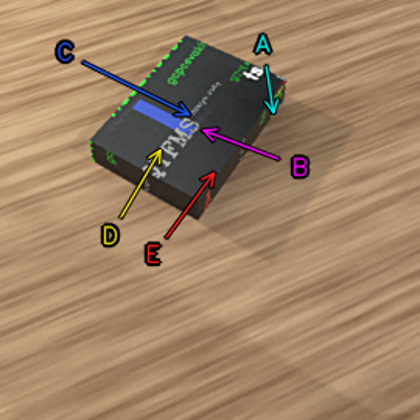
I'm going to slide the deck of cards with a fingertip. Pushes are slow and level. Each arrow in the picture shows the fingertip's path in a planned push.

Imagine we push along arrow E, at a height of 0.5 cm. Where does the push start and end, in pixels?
From (166, 237) to (213, 173)

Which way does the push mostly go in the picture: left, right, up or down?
up

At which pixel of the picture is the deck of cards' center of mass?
(191, 119)

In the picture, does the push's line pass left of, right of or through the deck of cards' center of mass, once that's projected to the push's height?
Right of it

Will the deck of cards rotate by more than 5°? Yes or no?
Yes
